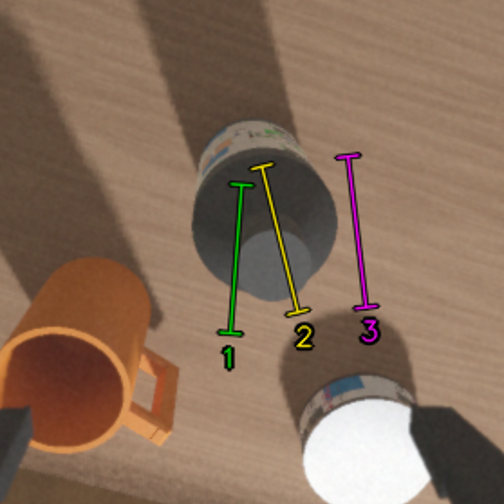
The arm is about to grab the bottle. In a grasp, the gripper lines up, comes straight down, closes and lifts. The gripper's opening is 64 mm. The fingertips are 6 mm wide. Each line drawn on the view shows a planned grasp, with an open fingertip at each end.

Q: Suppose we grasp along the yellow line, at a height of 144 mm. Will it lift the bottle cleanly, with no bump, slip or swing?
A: Yes
